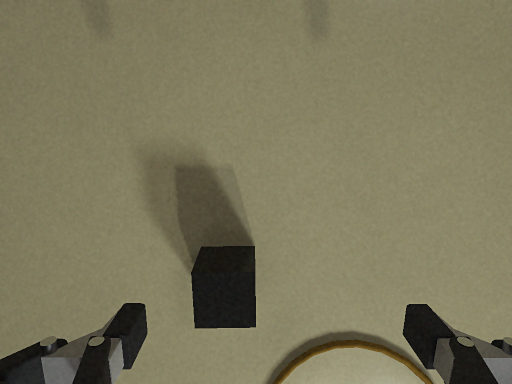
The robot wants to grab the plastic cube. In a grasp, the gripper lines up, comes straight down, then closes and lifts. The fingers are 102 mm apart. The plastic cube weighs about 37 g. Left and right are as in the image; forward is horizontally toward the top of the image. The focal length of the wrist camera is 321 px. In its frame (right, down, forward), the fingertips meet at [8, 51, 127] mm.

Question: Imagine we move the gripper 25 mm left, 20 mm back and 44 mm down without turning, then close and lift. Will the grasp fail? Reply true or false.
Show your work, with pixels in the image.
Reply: Open fingertips: [129, 300] and [317, 301]
Their height above the table: 37 mm
Way in: clear.
Between the pads: nothing. They close 3 mm short of it.
Answer: true
